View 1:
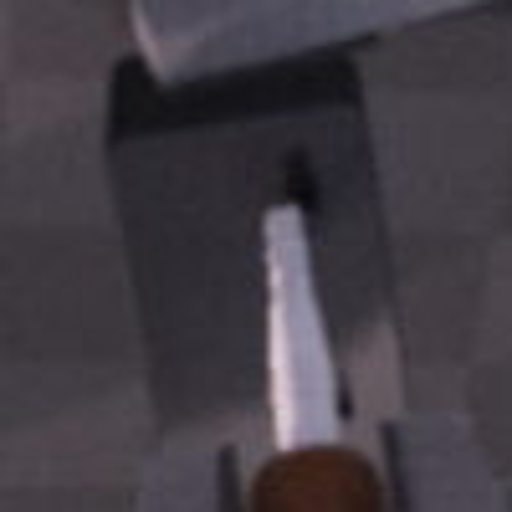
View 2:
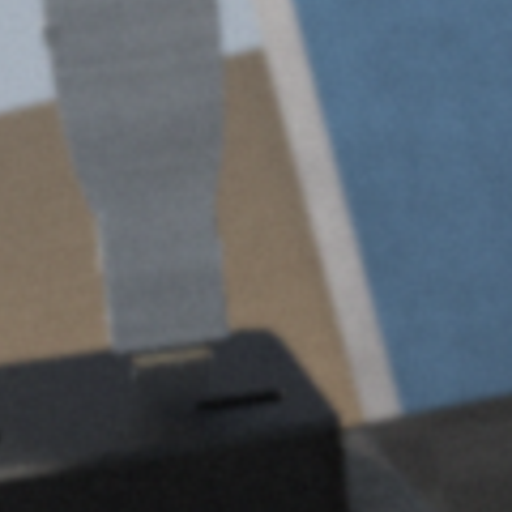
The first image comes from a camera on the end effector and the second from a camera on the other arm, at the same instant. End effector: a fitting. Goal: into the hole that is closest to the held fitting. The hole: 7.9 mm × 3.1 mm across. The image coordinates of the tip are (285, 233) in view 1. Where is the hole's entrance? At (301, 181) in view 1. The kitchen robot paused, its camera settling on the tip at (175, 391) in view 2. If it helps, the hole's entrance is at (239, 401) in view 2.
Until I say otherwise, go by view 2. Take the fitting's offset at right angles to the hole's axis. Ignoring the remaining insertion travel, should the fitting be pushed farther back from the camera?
No.

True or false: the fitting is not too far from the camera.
False

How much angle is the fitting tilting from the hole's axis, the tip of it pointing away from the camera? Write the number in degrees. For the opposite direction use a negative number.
0

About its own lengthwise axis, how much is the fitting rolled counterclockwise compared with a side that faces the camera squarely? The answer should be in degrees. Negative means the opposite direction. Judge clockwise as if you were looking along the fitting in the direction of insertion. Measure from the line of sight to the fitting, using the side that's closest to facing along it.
6

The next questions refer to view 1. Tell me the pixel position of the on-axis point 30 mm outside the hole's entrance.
(320, 320)

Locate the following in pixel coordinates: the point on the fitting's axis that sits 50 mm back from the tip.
(316, 503)

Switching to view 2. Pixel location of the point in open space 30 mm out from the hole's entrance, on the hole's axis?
(203, 72)

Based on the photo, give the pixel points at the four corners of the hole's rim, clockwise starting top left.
(193, 401), (278, 389), (286, 400), (199, 413)

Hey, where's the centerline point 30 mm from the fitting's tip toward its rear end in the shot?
(137, 67)

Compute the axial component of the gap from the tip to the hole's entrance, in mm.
1 mm

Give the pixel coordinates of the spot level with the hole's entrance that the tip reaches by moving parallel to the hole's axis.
(176, 400)

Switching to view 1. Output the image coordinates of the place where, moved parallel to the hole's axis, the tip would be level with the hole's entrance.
(285, 229)
